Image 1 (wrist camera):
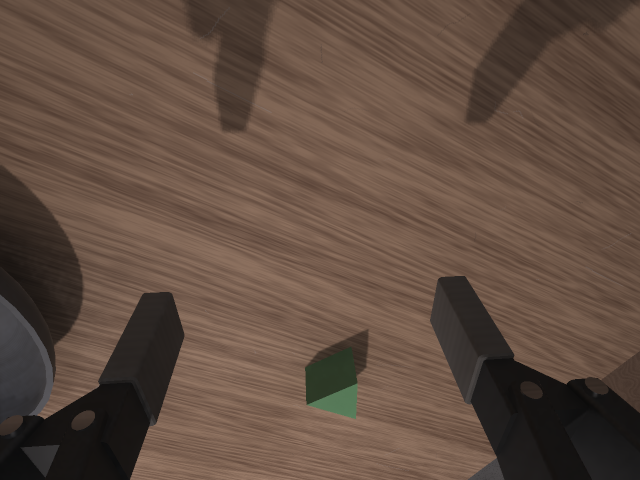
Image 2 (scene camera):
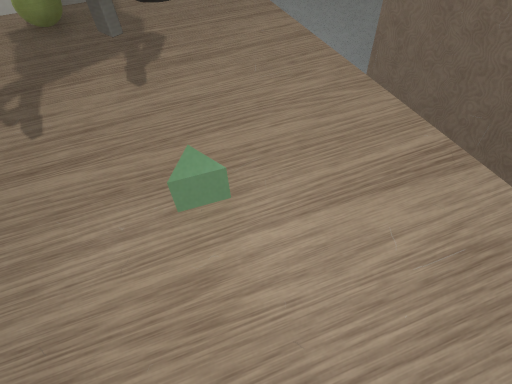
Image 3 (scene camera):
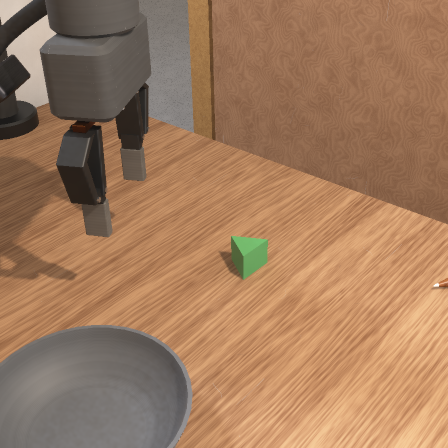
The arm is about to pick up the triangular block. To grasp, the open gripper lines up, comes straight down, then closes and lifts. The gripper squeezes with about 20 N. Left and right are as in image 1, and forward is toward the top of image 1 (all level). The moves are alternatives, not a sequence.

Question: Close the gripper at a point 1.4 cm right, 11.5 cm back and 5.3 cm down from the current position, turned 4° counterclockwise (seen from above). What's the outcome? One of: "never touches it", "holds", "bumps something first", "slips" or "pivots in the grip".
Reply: holds

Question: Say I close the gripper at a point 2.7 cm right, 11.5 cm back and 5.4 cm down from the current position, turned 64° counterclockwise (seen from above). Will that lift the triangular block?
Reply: Yes.

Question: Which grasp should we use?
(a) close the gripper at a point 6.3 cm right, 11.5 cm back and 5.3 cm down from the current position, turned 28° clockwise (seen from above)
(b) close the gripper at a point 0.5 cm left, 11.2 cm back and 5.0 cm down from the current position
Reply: (b)

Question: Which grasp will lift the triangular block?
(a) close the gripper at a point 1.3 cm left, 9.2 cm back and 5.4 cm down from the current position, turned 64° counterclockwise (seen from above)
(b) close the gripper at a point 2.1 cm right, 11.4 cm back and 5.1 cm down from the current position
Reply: (b)

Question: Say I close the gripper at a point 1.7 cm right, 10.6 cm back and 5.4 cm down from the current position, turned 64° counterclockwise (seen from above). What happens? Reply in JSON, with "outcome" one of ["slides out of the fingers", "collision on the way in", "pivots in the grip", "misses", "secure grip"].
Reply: {"outcome": "secure grip"}
